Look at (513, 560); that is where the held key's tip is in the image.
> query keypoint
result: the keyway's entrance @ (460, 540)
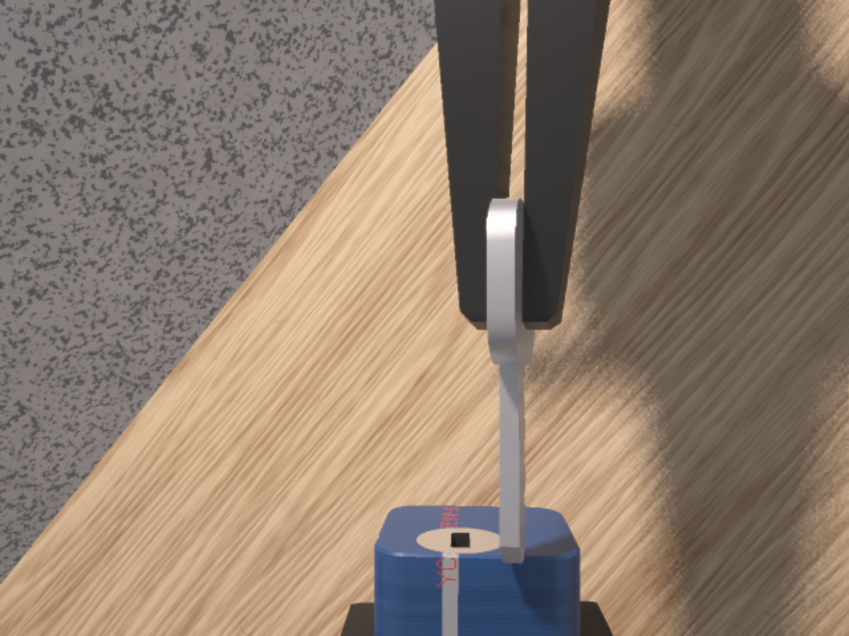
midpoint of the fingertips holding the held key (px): (510, 326)
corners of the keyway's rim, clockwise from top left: (451, 532), (469, 533), (470, 548), (450, 547)
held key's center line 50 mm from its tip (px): (512, 222)
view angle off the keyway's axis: 74°
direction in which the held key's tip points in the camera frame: [0.00, 1.00, -0.05]
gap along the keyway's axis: 0 mm
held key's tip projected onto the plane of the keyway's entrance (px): (513, 562)

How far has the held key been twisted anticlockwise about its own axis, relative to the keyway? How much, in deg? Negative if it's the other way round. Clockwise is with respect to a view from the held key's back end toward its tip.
-12

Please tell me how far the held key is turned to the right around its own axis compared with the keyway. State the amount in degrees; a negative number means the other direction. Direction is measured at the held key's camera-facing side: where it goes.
-12

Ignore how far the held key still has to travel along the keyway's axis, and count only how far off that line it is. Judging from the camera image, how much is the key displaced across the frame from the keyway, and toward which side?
8 mm toward the right

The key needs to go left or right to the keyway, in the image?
Left

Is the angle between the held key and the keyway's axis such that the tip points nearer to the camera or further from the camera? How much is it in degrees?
nearer, 2°

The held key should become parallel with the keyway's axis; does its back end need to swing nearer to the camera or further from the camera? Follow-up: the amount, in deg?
nearer, 2°

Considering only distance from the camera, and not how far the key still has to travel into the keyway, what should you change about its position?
Move it farther from the camera

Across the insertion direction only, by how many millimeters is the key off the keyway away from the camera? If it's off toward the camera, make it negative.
-10 mm

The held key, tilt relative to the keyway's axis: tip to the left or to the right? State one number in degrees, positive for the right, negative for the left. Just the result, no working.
0
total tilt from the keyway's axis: 2°
